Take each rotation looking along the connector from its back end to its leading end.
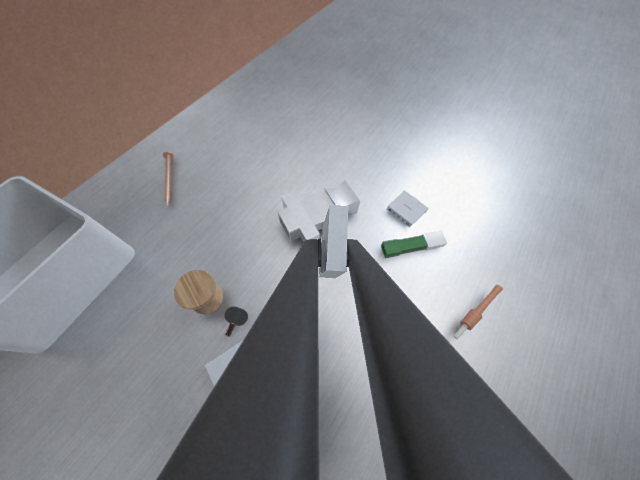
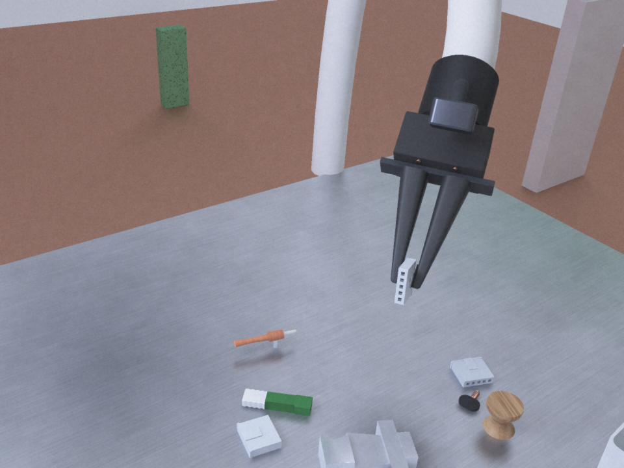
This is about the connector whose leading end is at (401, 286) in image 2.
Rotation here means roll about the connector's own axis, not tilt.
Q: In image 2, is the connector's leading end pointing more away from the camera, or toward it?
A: Toward
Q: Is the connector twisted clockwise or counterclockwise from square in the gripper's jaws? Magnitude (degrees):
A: Clockwise, 4°
